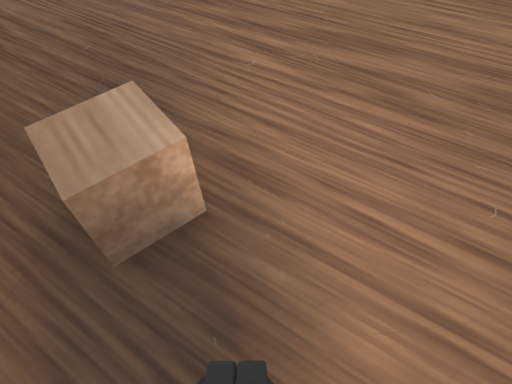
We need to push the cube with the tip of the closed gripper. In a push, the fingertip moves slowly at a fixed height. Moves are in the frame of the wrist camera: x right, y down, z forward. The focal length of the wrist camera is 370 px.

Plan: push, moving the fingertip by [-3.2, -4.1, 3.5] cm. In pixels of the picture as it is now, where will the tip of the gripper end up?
[147, 205]

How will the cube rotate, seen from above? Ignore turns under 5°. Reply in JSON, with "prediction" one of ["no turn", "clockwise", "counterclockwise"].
{"prediction": "no turn"}
